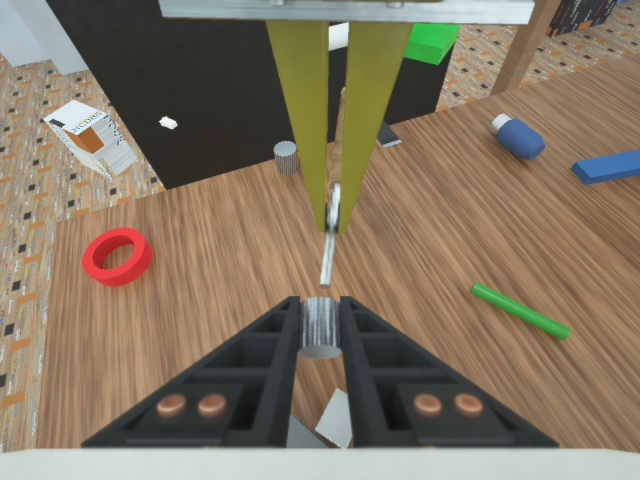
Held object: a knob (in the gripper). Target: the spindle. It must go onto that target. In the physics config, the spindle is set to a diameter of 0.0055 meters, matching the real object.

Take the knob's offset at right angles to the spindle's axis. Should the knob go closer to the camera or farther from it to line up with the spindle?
Closer

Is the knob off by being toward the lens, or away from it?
Away from the lens, 2.1 mm.

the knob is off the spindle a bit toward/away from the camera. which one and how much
away, 2.1 mm

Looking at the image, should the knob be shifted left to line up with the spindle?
No

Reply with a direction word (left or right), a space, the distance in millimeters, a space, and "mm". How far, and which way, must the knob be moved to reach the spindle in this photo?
right 1.1 mm

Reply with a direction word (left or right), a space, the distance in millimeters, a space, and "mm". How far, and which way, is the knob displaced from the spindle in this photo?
left 1.1 mm

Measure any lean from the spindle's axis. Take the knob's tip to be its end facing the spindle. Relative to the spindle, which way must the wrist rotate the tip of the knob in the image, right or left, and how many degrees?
Right, 7 degrees

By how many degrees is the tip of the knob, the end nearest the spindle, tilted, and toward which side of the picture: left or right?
7° to the left

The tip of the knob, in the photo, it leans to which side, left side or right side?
left
